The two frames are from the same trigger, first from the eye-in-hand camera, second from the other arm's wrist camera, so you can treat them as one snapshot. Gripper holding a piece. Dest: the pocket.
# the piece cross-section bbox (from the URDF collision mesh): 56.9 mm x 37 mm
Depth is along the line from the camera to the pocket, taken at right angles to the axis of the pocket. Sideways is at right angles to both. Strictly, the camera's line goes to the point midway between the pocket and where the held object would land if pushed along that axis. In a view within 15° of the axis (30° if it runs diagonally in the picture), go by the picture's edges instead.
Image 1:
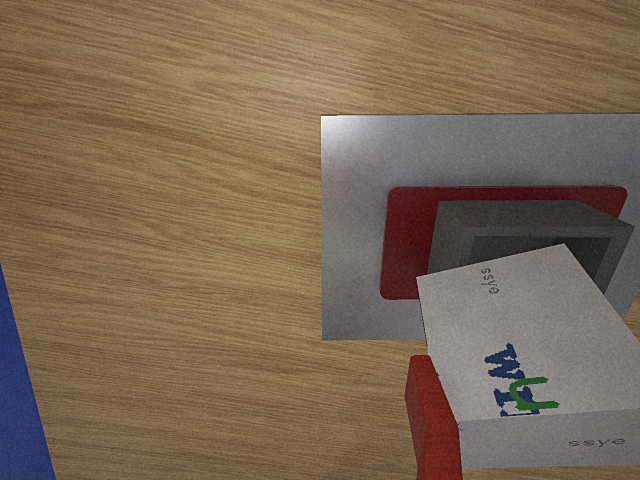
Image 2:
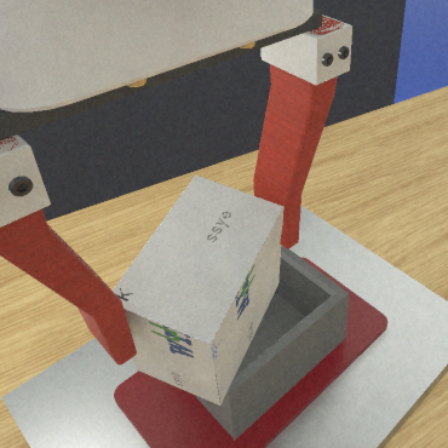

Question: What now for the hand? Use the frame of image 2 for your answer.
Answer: Tilt the piece's rear end 14° away from the camera, pivoting on its leading end. Turn it 24° clockwise, as seen from its rear end. Shift the piece 19.6 mm right and 13.6 mm away from the camera. Then push it straight in.
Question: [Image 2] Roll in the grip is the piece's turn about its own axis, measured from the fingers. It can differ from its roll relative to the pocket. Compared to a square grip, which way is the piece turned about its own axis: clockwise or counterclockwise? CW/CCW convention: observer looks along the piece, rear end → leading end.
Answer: counterclockwise
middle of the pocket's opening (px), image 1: (533, 279)
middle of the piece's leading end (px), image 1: (491, 290)
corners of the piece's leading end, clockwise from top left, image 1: (415, 276), (563, 242), (566, 304), (435, 327)
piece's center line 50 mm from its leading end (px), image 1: (536, 404)
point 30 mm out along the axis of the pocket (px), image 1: (580, 321)
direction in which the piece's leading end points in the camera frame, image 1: [0.12, -0.61, 0.78]
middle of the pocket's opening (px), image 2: (255, 305)
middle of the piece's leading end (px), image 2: (212, 324)
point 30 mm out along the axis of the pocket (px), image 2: (252, 259)
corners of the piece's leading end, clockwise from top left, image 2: (206, 256), (278, 284), (220, 406), (137, 370)
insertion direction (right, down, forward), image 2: [-0.04, 0.82, 0.57]
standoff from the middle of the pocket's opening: 8.4 mm
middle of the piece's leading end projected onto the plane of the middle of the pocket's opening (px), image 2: (214, 336)
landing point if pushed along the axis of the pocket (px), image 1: (482, 280)
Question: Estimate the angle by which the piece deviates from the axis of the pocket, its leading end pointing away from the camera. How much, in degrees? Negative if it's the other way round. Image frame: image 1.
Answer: -3
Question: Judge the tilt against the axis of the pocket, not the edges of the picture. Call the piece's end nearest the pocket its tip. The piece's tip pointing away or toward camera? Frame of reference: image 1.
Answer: toward
